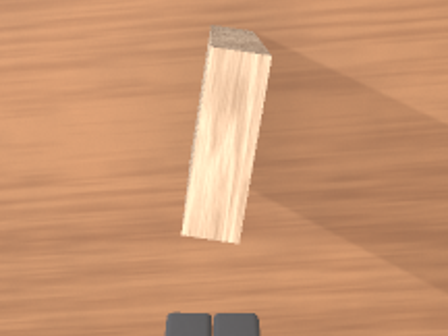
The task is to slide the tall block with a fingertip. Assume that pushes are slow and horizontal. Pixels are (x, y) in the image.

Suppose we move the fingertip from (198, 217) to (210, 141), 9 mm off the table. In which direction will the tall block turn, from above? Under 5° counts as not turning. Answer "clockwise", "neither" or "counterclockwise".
neither
